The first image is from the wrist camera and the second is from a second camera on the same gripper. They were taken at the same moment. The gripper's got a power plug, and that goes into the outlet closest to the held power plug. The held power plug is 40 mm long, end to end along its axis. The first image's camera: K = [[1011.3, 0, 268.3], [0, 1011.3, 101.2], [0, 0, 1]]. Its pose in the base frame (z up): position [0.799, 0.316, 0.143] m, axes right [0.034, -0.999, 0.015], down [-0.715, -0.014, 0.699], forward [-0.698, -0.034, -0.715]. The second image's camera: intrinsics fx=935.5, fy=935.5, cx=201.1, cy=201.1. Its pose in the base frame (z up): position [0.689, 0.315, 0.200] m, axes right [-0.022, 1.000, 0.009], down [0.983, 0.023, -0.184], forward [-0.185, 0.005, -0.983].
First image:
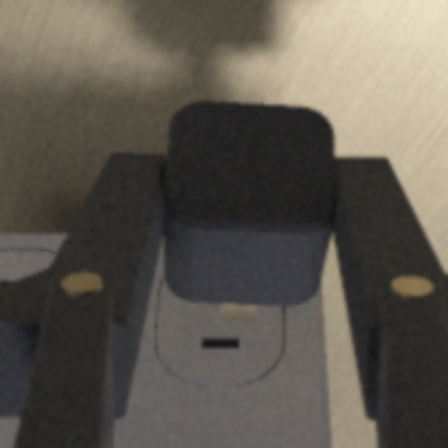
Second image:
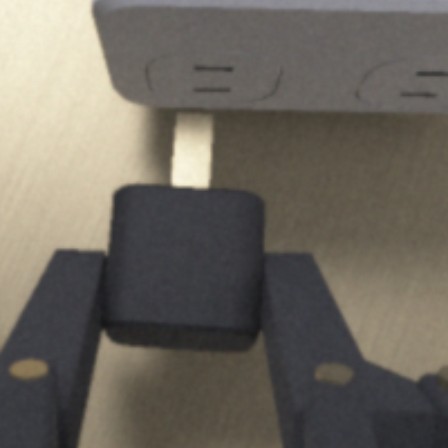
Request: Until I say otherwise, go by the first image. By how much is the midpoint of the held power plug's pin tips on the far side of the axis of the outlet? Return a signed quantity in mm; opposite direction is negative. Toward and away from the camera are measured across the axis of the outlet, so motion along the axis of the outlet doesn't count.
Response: -0.1
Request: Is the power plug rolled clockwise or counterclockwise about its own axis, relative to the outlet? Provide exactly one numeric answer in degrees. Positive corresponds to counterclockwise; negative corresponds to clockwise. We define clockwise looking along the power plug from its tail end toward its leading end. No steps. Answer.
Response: -1
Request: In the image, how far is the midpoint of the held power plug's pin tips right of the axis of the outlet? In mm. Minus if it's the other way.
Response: 3.2
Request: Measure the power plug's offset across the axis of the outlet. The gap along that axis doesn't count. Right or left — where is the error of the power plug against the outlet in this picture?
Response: Right
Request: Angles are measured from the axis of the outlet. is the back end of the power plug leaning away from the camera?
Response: no
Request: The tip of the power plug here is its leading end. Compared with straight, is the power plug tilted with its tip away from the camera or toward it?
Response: It's tilted with its tip away from the camera.
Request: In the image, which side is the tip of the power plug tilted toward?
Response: Left
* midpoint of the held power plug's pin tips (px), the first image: [238, 286]
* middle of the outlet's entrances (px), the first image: [221, 314]
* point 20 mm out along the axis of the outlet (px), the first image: [221, 250]
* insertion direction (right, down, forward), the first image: [-0.03, 0.71, 0.70]
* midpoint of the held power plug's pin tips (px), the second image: [194, 127]
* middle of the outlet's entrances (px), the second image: [213, 79]
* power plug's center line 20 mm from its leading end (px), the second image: [187, 231]
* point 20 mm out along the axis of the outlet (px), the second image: [210, 184]
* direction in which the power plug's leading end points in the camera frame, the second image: [0.06, -0.95, 0.29]
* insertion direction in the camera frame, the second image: [0.02, -0.98, 0.18]
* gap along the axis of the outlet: 9.2 mm
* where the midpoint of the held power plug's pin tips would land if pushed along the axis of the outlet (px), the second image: [195, 79]
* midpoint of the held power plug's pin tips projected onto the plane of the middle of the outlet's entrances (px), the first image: [238, 314]
